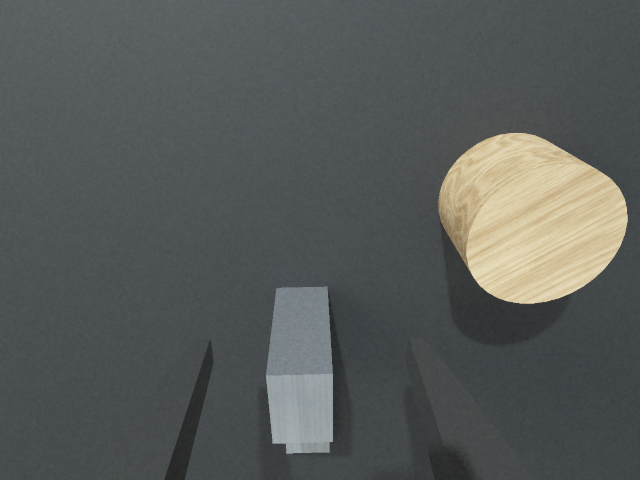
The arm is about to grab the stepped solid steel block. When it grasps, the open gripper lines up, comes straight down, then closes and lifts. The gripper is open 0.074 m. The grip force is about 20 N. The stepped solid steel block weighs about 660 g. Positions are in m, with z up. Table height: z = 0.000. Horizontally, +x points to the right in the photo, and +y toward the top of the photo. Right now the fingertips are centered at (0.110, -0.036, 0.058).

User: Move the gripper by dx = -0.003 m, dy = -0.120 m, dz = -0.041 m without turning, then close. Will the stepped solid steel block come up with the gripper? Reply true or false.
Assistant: false
